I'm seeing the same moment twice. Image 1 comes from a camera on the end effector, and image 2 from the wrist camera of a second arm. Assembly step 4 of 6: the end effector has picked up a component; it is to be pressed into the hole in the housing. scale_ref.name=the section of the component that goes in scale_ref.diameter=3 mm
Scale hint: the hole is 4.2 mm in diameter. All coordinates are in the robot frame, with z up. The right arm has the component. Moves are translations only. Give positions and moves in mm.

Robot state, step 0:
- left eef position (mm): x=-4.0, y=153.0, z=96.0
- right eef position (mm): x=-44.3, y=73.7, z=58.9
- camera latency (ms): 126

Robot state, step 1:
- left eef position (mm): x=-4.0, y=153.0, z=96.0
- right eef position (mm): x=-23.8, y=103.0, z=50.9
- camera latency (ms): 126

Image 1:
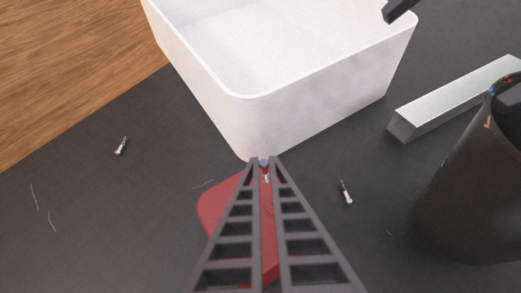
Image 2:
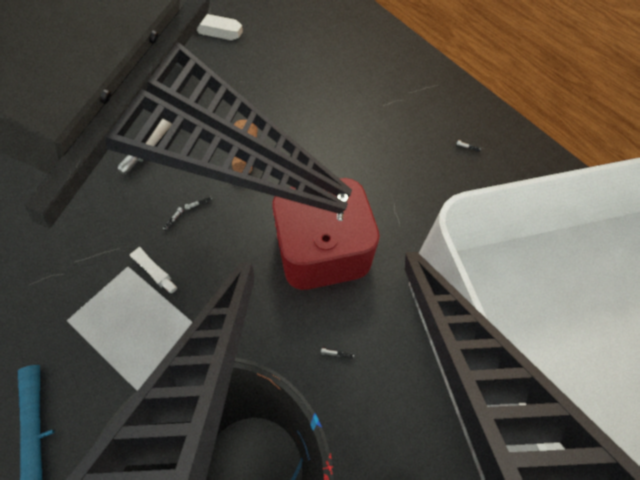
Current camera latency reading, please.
126 ms
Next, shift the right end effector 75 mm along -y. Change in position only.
x=0.0, y=-75.0, z=0.0
